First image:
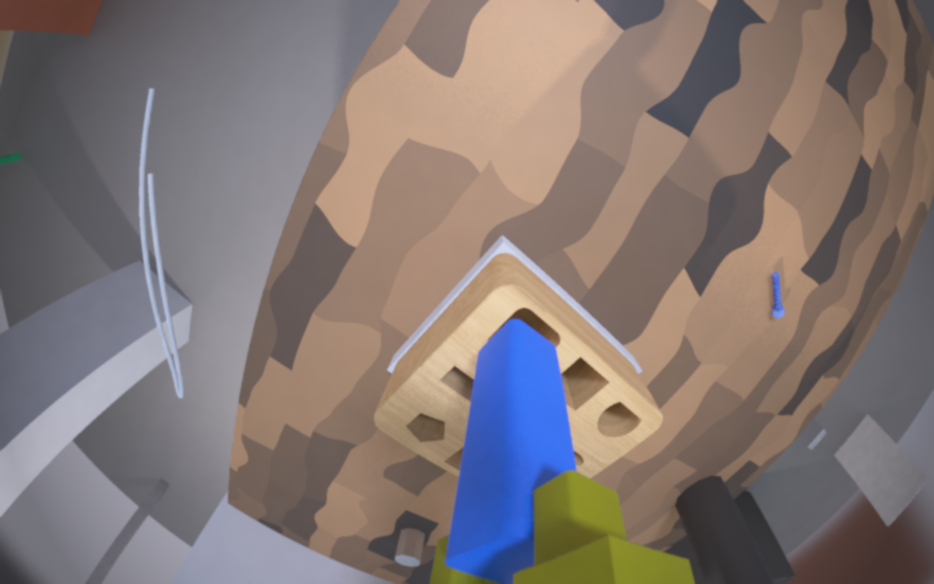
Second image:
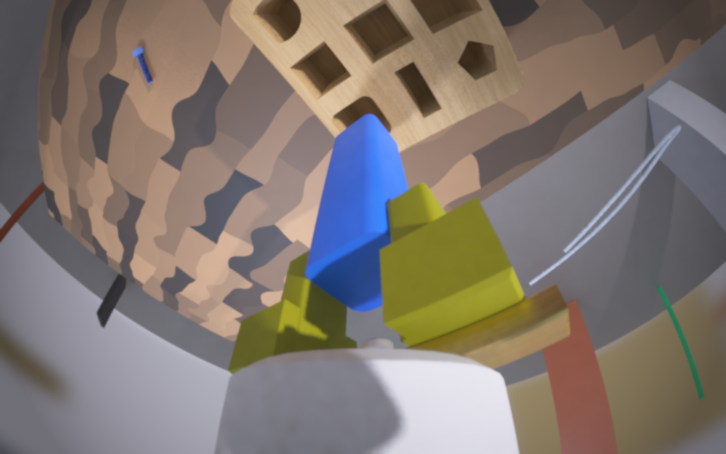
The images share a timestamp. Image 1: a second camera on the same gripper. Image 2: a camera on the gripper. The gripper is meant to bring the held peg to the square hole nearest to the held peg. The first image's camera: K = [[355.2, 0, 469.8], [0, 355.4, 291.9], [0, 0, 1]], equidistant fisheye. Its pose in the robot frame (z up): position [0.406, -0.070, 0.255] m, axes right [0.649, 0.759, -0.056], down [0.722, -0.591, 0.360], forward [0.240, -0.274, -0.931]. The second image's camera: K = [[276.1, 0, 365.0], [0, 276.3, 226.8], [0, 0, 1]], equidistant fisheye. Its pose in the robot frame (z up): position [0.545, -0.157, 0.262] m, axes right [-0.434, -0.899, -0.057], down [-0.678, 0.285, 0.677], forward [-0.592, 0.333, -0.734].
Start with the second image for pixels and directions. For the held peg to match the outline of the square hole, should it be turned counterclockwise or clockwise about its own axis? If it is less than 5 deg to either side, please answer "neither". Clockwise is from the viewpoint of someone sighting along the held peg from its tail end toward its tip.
neither
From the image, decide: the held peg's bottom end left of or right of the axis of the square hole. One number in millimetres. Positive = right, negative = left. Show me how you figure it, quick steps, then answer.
Tip at [366, 143], square hole at [361, 124]
Gap along the axis ≈ 19.4 mm
Pushed straight in, it lands at [367, 131]
Its miss has a component of 7.1 px right
Scale that way ≈ 1.5 px/mm
Offset = 7.1 / 1.5 = 4.7 mm
Answer: 4.7
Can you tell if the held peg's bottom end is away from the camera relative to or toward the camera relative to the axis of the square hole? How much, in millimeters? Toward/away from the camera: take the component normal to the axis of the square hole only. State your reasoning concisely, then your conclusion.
The second image: tip at [366, 143], square hole at [361, 124]
The first image: tip at [517, 353], square hole at [524, 341]
Let g be the gap along the axis, d the offset away from the second image's camera, and s the offset to the right in the second image
s ≈ 4.8 mm
In the second image it looks 11.3 mm out along the axis: 0.37 g + 0.93 d - 0.03 s = 11.3
In the first image it looks 5.2 mm out along the axis: 0.49 g - 0.87 d - 0.08 s = 5.2
Solving: g = 19.5 mm, d = 4.6 mm
Answer: Away, 4.6 mm
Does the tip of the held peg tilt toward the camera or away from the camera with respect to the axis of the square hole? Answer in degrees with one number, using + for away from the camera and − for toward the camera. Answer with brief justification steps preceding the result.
If it were straight, the held peg would be seen about 26° from end-on
It's seen about 23° from end-on
Its tail end leans 26 - 23 = 3° toward the camera, so its tip points away from the camera
Answer: 3
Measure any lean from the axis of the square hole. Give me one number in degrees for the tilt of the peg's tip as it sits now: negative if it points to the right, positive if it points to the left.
+3°
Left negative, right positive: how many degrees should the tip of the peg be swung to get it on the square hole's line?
3°
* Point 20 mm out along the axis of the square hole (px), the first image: [527, 361]
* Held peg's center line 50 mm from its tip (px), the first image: [517, 428]
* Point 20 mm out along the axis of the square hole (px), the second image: [359, 136]
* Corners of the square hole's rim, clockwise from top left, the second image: [328, 118], [367, 92], [395, 130], [356, 153]
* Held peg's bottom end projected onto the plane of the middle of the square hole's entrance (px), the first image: [514, 335]
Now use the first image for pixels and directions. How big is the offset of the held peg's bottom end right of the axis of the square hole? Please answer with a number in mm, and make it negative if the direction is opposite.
-4.4
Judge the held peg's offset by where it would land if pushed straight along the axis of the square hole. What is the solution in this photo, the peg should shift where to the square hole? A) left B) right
B
